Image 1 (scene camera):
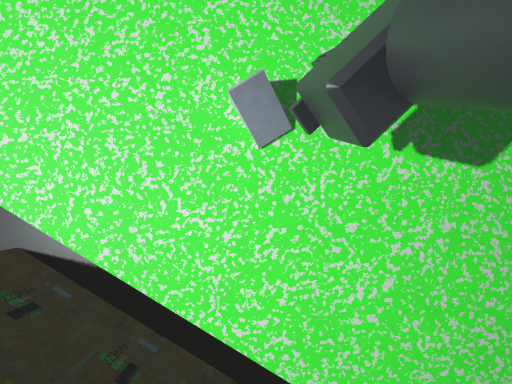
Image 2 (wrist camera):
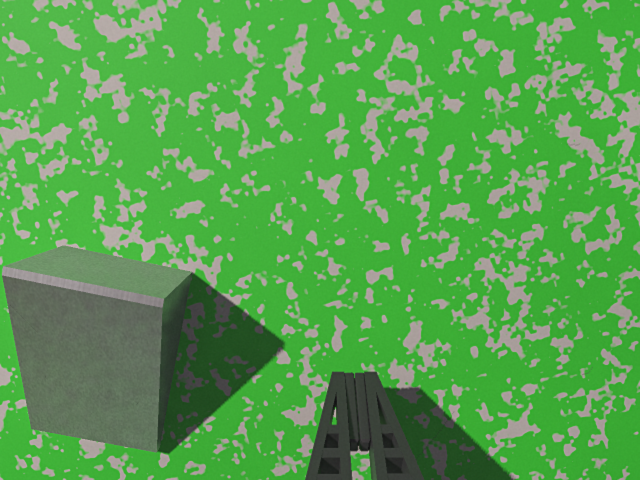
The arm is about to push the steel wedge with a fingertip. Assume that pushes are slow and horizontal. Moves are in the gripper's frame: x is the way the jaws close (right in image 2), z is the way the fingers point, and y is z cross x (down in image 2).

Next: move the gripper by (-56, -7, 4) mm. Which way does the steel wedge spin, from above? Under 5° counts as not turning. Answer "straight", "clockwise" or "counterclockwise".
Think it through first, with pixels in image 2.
The push goes from (353, 377) to (123, 346).
In image 2, it goes mostly left.
The center of mass is at (103, 337). Projected to the push's height, it's at (95, 343).
The push's line passes through the center of mass.
Pushing left, through the center of mass, slides it with almost no turn.
Answer: straight
